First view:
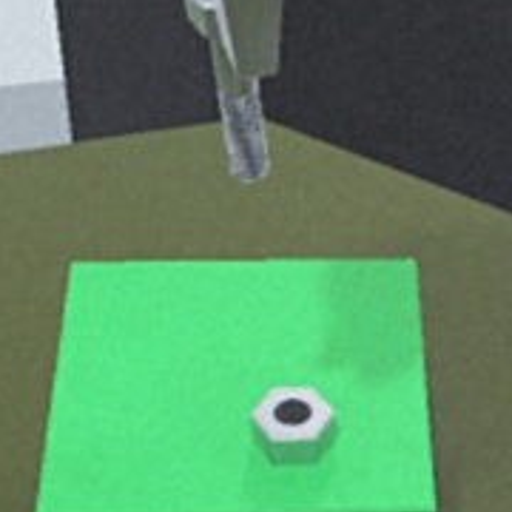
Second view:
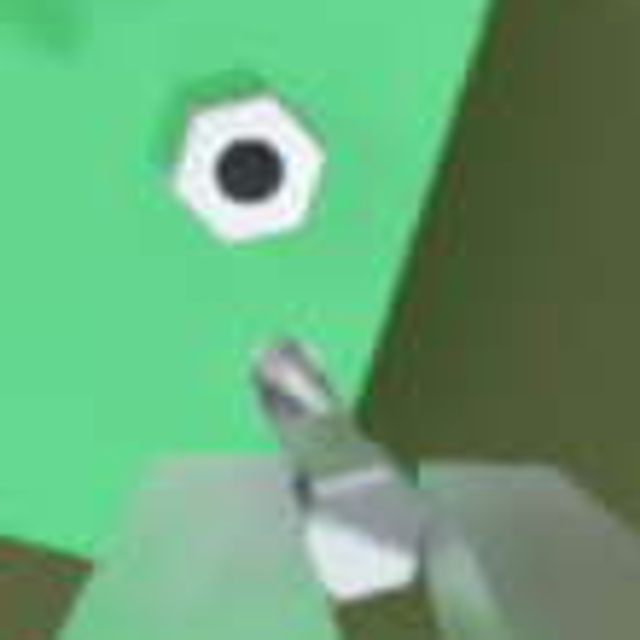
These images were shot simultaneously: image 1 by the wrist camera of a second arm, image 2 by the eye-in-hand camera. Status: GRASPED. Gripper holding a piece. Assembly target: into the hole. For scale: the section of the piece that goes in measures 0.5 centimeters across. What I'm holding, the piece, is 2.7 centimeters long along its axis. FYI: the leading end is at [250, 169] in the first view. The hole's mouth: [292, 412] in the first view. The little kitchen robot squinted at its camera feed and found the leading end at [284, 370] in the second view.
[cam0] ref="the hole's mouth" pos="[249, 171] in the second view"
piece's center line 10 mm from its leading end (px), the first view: [240, 105]
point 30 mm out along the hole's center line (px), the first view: [280, 250]
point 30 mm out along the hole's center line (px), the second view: [274, 271]
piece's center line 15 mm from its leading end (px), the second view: [325, 458]
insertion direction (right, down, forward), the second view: [0.02, -0.21, 0.98]
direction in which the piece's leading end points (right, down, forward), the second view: [-0.08, -0.28, 0.96]
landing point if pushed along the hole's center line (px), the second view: [247, 209]
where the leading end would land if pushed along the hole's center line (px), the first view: [272, 416]
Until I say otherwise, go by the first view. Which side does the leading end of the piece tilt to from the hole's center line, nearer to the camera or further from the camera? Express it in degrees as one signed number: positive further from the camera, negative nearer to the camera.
7
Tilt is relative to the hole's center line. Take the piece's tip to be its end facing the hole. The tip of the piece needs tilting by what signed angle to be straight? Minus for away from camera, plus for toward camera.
+7°
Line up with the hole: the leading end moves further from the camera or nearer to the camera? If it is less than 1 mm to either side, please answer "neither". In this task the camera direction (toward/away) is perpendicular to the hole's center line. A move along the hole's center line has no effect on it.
neither
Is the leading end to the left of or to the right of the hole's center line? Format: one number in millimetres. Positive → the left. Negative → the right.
3.1
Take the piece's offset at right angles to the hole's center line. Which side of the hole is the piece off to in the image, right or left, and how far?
Left, 3.1 mm
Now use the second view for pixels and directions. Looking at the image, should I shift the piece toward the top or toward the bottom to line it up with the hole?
Shift it toward the top of the image.
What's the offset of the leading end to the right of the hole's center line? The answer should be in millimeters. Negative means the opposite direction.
-0.1
